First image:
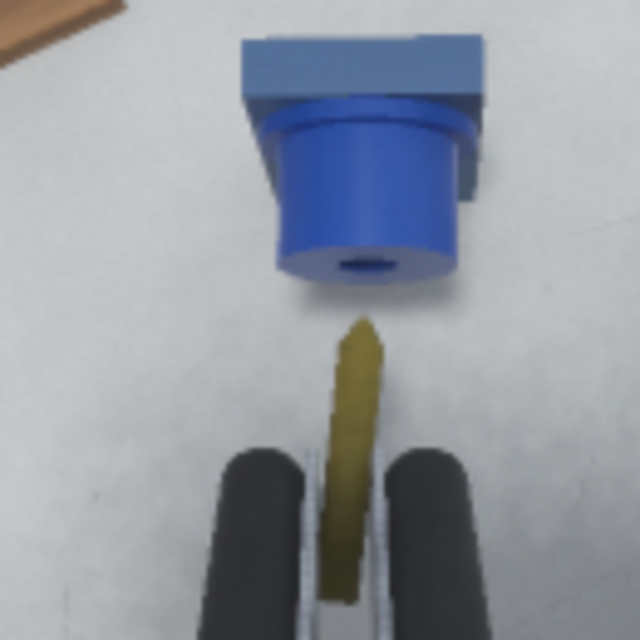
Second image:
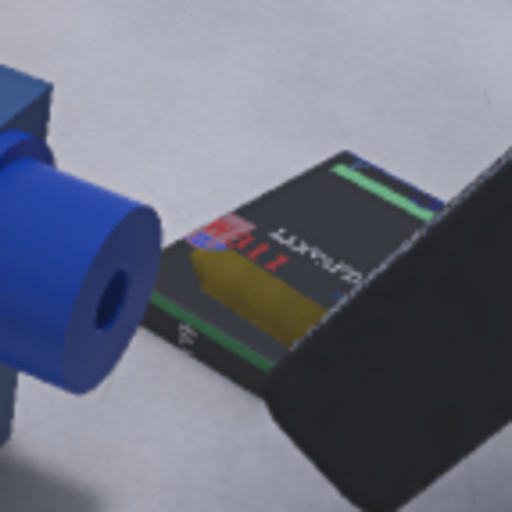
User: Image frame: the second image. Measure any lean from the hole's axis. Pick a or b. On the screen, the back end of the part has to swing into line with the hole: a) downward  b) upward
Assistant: b

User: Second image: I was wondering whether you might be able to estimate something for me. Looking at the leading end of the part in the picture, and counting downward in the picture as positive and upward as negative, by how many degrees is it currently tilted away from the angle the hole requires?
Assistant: -11°

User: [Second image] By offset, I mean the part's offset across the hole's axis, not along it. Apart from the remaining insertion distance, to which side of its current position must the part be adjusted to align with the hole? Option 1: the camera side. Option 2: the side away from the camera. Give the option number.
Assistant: 2

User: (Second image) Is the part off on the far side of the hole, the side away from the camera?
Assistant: No

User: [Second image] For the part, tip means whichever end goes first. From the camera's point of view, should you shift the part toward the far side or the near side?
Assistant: The far side

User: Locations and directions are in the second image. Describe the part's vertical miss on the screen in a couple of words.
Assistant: Too far up

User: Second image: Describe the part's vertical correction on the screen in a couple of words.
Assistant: Move it down

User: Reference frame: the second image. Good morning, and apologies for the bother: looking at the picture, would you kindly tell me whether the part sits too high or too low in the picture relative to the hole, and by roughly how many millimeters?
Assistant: Too high, by 6.6 mm
